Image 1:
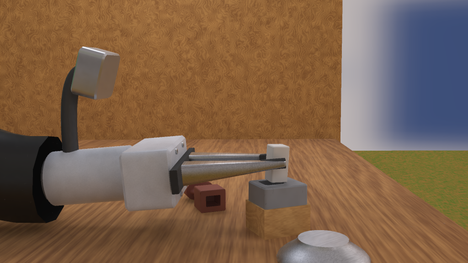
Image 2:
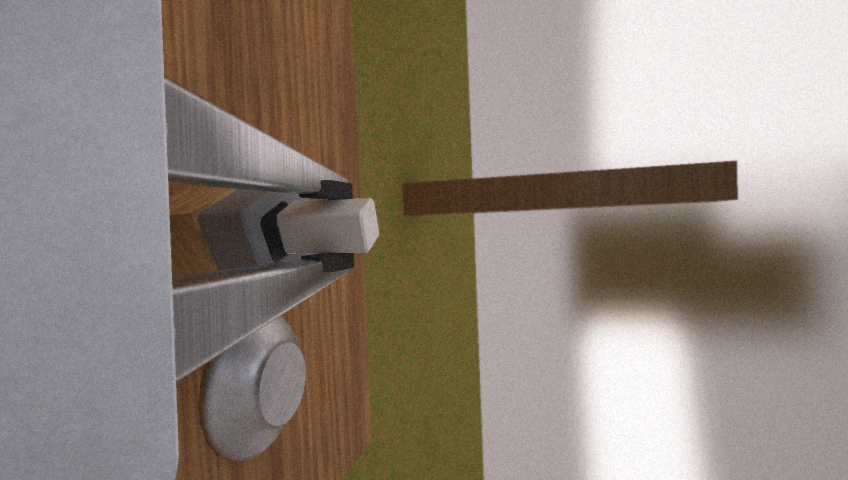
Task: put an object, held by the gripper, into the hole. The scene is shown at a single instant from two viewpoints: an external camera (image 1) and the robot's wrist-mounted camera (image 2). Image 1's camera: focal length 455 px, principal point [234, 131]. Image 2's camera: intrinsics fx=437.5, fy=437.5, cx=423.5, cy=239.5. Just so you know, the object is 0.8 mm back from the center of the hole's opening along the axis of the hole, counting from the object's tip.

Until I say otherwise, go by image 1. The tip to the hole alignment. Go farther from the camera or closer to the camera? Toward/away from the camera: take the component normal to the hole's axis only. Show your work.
Image 1: tip at [275, 180], hole at [271, 182]
Image 2: tip at [289, 227], hole at [280, 232]
Let g be the gap along the axis, d the offset away from image 1's camera, and s the offset to the right in image 1
s ≈ 4.2 mm
In image 1 it looks 1.2 mm out along the axis: 0.98 g + 0.22 d = 1.2
In image 2 it looks -1.7 mm across the axis (down is positive): -1.0 d + 0.04 s = -1.7
Solving: g = 0.8 mm, d = 1.9 mm
Answer: closer
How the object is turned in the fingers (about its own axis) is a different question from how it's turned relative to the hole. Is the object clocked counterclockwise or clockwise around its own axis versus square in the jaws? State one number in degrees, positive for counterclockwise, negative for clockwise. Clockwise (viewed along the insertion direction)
23
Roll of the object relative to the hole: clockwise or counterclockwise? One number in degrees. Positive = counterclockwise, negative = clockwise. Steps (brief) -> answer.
Across its tip, its midline runs from [268, 181] to [283, 180]
Matched to the hole, that would run from [268, 181] to [282, 180]
So it's rolled about 2° clockwise
Answer: -2
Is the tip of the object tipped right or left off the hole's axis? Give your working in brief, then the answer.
Tip at [275, 180]
30 mm back along its center line: [278, 147]
If it were straight, that would be at [275, 147]
The difference has a component of 2.3 px right
At about 1.14 px/mm, that's 2.3 / 1.14 = 2.0 mm
Its tail end leans asin(2.0 / 30) = 4° that way, so its tip points left
Answer: left
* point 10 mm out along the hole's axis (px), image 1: [271, 171]
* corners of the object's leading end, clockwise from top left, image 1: [265, 179], [279, 178], [286, 182], [271, 183]
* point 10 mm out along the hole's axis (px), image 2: [305, 231]
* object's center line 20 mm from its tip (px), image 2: [339, 225]
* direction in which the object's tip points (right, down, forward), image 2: [-0.98, 0.02, 0.21]
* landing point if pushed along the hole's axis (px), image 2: [287, 227]
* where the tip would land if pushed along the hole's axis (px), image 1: [275, 181]
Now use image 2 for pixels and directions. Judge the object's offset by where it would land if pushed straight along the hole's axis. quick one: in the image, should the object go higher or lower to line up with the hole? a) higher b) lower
b
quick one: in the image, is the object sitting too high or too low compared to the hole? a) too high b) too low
a
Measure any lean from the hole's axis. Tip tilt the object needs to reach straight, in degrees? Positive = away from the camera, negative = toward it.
+4°
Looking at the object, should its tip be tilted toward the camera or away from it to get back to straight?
away
